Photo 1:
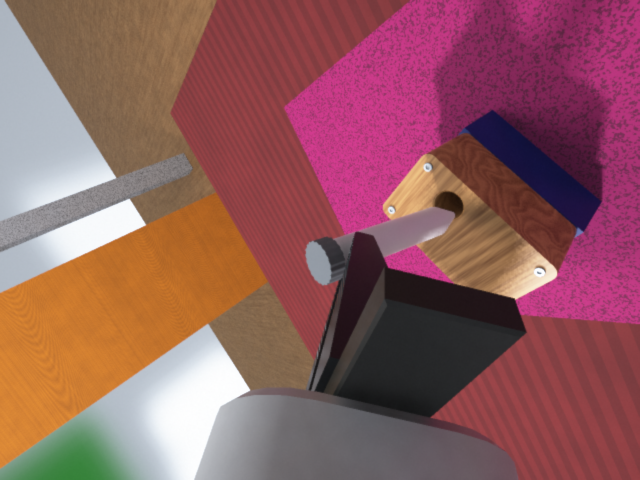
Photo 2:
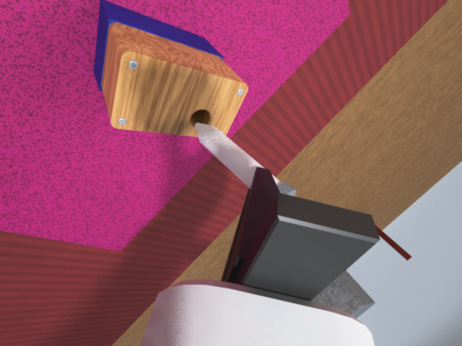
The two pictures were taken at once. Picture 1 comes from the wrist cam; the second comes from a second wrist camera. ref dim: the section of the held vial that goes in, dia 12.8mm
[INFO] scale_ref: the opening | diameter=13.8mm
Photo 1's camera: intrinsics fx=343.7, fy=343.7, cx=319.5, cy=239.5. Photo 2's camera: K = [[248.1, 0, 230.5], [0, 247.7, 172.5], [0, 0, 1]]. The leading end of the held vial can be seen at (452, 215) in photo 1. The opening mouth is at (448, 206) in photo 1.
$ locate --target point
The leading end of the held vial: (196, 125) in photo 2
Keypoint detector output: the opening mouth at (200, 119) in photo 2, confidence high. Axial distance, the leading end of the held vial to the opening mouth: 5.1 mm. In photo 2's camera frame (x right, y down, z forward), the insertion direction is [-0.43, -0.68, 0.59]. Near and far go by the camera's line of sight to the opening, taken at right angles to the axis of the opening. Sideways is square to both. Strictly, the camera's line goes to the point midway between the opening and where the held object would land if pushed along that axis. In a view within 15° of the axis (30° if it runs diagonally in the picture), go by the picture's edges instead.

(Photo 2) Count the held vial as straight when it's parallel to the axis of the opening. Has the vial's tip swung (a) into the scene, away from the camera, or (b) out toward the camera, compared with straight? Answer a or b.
b
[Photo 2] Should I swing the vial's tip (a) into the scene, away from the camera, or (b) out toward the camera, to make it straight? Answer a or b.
a
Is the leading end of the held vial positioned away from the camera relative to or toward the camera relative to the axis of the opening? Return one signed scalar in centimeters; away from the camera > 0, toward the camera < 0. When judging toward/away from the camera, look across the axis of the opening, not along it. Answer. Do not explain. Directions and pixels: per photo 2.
-0.2
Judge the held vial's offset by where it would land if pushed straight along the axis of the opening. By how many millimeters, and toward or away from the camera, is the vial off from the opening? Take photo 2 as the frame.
2 mm toward the camera.
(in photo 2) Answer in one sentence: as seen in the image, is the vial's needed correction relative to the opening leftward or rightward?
Its needed correction is rightward.
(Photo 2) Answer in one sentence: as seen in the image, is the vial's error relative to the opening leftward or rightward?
Its error is leftward.
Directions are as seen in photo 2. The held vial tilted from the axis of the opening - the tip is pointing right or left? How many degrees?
Left, 13°
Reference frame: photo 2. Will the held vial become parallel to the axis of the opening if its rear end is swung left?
Yes
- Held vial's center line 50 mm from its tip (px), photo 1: (367, 245)
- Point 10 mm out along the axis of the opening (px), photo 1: (438, 214)
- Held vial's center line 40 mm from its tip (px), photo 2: (239, 162)
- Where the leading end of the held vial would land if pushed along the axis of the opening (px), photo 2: (193, 120)
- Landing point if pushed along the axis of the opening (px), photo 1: (456, 211)
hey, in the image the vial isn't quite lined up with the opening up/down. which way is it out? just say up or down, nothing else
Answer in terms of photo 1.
down
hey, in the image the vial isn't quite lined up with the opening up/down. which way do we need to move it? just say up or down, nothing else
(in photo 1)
up
